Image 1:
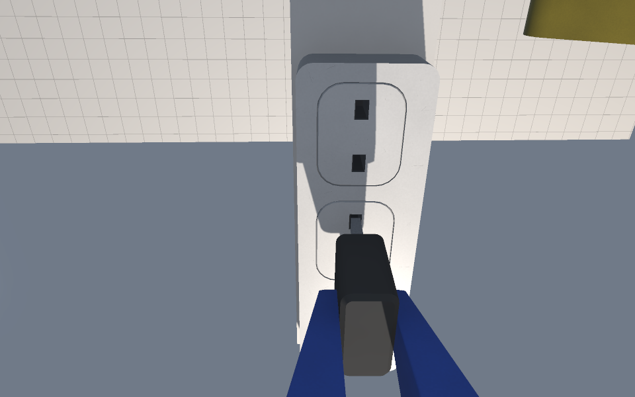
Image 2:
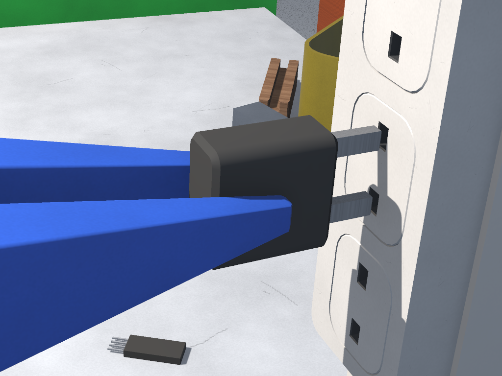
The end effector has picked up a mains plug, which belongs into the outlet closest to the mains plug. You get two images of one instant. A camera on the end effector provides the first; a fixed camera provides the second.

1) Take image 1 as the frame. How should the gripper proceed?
It's lined up and straight, so slide it straight in.
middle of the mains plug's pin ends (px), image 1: (354, 244)
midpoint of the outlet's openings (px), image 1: (354, 242)
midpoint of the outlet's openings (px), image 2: (377, 169)
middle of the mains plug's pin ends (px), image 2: (373, 170)
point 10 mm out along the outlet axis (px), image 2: (348, 175)
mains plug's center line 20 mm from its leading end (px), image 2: (314, 181)
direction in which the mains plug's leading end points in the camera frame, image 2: [0.91, -0.16, 0.39]
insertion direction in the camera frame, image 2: [0.90, -0.16, 0.39]
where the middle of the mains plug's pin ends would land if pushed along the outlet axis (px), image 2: (377, 170)
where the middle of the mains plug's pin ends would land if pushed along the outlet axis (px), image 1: (353, 242)
